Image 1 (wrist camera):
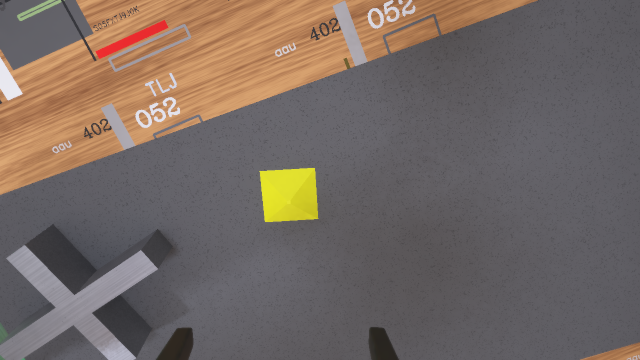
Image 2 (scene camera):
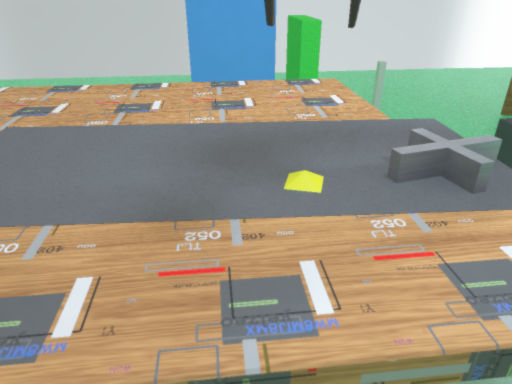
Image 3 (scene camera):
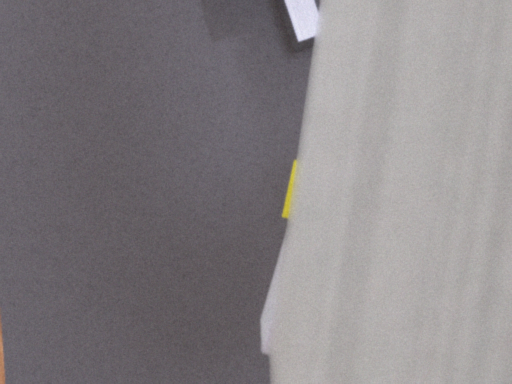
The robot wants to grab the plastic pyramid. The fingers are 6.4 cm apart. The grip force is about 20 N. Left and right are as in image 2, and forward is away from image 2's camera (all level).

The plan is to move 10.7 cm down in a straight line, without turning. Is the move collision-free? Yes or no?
Yes
